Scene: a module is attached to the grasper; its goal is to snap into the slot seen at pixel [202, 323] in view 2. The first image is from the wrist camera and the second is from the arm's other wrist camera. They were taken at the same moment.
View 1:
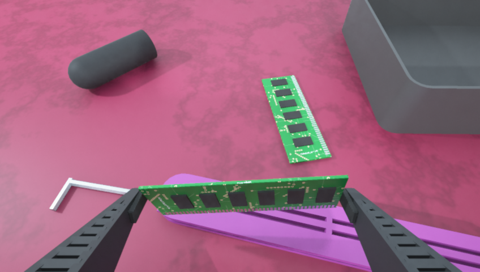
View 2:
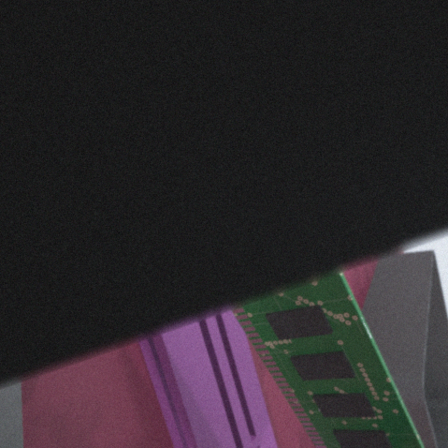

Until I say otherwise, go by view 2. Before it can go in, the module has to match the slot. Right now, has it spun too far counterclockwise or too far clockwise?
counterclockwise
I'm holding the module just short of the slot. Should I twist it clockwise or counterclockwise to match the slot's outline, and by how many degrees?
Clockwise, 13 degrees.
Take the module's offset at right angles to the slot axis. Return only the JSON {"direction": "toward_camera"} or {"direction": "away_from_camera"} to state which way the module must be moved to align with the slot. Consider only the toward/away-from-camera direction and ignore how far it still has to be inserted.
{"direction": "away_from_camera"}
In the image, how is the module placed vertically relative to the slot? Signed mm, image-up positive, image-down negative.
-3.3 mm
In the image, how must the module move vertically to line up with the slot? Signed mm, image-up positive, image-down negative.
+3.3 mm
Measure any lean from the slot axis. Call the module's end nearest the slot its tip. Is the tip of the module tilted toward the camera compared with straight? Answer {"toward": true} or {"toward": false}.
{"toward": false}
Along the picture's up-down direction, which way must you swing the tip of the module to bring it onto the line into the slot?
Upward
